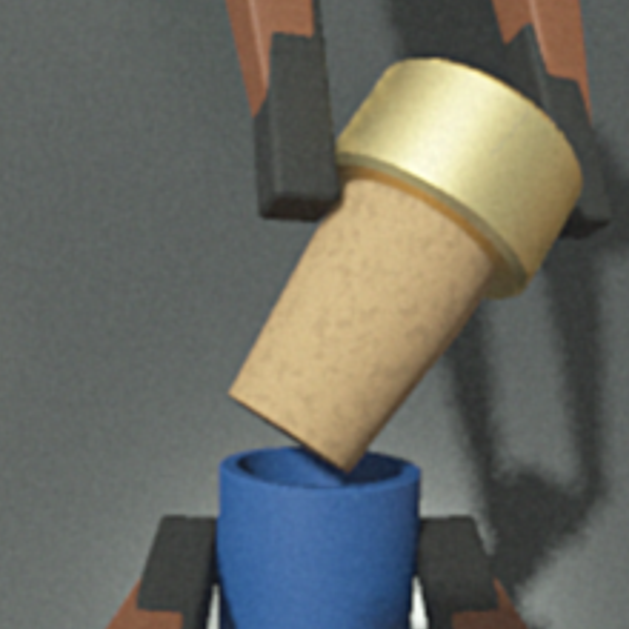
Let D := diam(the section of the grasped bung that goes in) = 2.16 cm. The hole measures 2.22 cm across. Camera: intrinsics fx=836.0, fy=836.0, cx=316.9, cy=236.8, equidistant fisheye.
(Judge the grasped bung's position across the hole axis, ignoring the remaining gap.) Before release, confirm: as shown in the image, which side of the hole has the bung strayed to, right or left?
Left
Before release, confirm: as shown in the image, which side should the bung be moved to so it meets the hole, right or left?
Right
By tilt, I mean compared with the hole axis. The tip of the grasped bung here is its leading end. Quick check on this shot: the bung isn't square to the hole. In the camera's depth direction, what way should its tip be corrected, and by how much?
Away from the camera, 14°
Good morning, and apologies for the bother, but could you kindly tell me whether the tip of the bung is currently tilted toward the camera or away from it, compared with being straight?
Toward
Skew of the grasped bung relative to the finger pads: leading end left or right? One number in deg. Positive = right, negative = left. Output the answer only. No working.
-34
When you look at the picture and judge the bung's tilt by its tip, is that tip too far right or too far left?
The tip is too far left.
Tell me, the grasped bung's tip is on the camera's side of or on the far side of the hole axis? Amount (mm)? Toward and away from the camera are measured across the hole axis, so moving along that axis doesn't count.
camera's side, 9.5 mm
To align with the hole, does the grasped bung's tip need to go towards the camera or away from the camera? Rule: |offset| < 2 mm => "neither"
away
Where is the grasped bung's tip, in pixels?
[288, 434]
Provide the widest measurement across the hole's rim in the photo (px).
170 px
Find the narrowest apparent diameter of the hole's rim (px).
37 px
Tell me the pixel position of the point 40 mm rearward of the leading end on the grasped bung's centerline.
[459, 170]
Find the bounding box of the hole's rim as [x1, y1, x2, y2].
[235, 448, 405, 485]
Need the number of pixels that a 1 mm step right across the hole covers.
7.7
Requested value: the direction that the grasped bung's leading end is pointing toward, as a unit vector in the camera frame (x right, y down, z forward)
[-0.55, 0.80, -0.25]
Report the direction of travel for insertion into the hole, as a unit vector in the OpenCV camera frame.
[-0.03, 1.00, -0.05]
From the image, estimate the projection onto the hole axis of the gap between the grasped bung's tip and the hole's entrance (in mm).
5.8 mm
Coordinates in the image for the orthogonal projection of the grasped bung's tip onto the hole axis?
[322, 422]
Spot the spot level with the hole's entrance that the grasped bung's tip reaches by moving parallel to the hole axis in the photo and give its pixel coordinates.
[286, 481]
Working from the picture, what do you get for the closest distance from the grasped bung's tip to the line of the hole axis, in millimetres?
10.4 mm
